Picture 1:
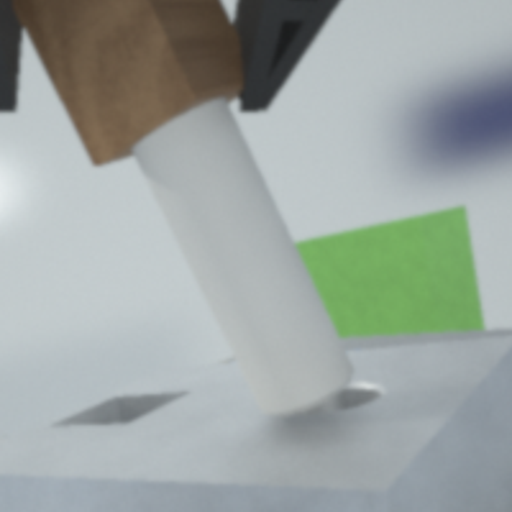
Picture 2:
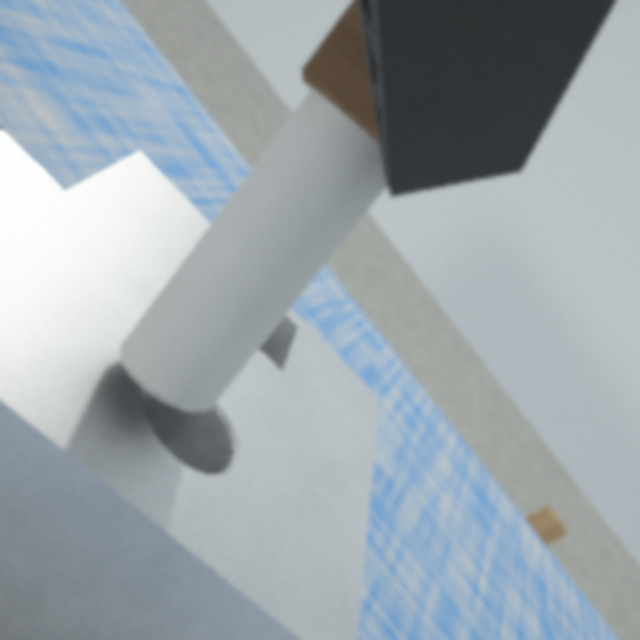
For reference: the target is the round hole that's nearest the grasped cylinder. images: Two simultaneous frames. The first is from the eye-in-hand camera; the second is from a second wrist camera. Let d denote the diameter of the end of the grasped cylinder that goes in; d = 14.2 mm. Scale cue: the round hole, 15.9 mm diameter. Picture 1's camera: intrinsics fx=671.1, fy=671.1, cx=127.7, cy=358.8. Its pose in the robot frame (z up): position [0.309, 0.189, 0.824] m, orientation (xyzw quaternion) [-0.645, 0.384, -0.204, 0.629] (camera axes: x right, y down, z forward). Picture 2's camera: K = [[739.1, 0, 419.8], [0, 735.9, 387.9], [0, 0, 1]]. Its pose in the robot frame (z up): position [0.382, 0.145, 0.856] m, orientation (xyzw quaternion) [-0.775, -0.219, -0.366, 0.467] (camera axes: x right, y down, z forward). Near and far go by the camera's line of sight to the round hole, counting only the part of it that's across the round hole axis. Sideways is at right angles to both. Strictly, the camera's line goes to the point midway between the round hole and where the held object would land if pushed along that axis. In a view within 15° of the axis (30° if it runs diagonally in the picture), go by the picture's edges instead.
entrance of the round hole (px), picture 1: x=326, y=398
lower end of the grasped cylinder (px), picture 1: x=309, y=395
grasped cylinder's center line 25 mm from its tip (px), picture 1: x=232, y=237
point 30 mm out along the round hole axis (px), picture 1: x=289, y=202
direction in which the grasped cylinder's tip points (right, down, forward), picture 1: [0.46, 0.88, 0.13]
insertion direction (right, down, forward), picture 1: [0.22, 0.97, 0.13]
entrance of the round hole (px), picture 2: x=193, y=423
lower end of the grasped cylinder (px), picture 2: x=163, y=381
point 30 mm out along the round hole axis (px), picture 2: x=354, y=295
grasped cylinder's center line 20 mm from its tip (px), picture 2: x=253, y=264
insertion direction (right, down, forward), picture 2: [-0.77, 0.56, 0.30]
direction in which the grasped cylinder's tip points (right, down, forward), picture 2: [-0.64, 0.75, 0.18]
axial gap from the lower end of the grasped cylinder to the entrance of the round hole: 3 mm
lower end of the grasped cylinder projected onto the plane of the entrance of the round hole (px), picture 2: x=151, y=391
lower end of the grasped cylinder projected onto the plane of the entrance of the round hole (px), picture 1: x=312, y=412
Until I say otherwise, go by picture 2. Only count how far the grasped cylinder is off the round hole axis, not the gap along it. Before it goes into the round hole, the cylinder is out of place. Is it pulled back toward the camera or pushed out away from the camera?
Pulled back
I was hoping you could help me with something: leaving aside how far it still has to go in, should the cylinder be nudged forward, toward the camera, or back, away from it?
back
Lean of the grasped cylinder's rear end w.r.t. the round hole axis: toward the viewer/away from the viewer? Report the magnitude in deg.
away, 9°
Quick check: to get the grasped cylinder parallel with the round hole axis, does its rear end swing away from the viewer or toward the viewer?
toward
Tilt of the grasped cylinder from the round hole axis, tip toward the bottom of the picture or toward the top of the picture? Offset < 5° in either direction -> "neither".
down
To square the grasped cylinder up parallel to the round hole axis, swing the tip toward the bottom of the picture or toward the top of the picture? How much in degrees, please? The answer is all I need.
up, 12°
